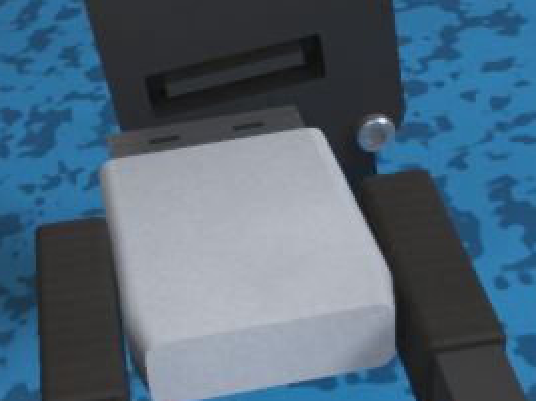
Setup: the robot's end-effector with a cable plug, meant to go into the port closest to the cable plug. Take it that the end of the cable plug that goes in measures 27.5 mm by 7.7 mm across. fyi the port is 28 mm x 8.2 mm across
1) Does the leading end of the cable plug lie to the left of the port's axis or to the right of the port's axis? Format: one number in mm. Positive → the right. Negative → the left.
-7.5

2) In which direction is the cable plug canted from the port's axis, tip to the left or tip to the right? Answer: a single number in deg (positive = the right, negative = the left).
-1

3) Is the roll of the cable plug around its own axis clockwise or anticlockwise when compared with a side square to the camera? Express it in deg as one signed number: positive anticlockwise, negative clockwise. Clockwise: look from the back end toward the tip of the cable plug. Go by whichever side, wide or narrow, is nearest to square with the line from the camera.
-10

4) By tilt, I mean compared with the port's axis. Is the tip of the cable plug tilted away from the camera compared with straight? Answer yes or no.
yes

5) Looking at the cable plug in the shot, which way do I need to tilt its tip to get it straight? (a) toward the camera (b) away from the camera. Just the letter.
a

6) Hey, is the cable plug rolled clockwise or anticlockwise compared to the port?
clockwise
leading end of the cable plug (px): (203, 141)
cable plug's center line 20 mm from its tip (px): (229, 220)
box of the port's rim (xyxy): [143, 33, 326, 120]
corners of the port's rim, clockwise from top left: (143, 77), (320, 33), (326, 77), (154, 120)
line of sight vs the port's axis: 32°
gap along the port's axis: 15.0 mm
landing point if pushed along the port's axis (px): (189, 88)
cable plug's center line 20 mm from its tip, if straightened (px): (226, 224)
